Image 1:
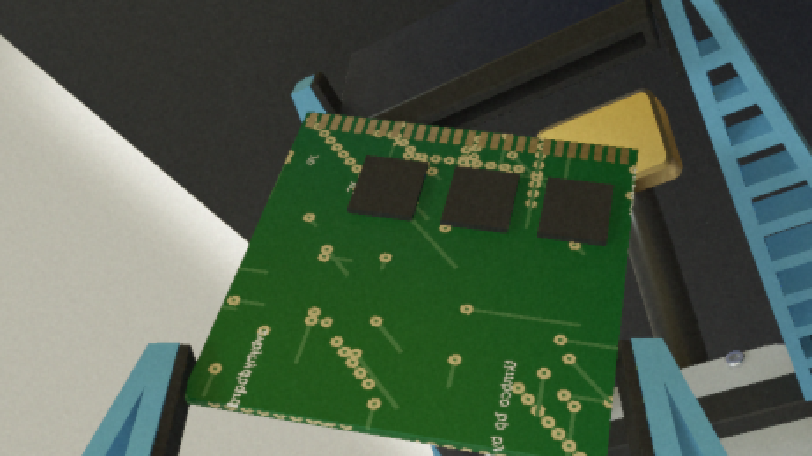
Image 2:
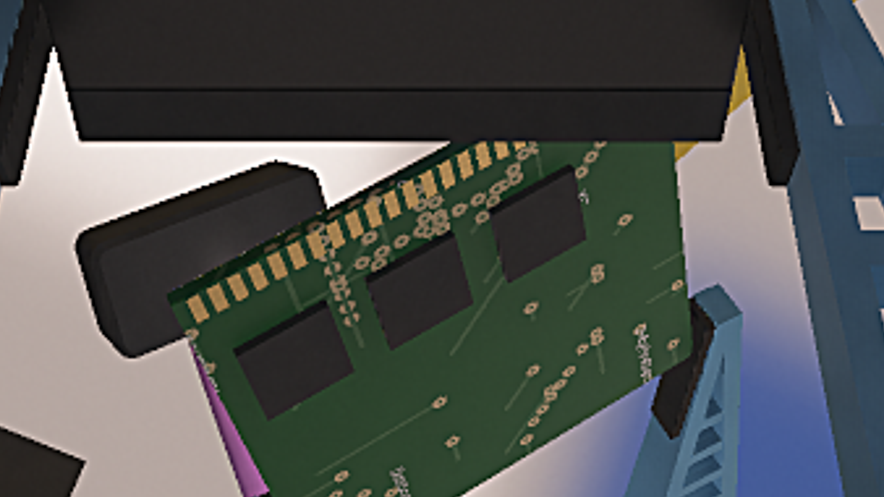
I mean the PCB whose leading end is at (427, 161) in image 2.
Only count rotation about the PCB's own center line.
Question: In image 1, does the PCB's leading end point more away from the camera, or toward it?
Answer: Away

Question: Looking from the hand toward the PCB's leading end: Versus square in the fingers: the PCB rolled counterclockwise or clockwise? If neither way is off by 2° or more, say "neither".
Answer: neither

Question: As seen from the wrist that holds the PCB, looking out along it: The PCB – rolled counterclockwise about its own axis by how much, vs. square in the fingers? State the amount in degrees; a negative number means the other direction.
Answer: 0.6
